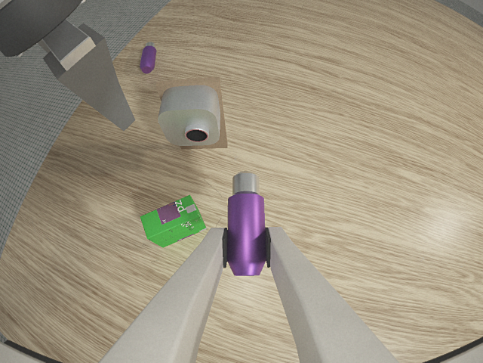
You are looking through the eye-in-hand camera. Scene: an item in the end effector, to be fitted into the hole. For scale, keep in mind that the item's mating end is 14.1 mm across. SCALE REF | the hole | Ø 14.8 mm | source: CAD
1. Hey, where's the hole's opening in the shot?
(196, 135)
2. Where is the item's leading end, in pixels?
(245, 174)
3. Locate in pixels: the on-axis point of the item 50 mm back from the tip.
(246, 270)
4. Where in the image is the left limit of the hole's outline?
(186, 135)
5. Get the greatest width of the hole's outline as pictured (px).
21 px
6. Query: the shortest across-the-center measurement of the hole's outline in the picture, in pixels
11 px
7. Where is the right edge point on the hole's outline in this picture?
(207, 136)
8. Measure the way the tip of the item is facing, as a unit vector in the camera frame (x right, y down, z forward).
[-0.01, -0.92, 0.40]
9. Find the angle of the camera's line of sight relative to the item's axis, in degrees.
66 degrees
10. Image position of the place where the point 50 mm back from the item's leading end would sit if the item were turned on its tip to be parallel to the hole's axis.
(247, 270)
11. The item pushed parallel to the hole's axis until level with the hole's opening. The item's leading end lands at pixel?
(244, 111)
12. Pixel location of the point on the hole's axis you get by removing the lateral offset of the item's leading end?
(192, 192)
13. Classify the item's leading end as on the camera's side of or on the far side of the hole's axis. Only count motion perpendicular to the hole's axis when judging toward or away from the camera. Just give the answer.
camera's side
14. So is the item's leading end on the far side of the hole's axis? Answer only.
no
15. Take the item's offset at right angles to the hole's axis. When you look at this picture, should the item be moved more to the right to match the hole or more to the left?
left
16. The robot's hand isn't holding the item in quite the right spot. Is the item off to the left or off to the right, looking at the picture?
It's off to the right.
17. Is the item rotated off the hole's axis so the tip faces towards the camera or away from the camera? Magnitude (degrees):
towards, 1 degree
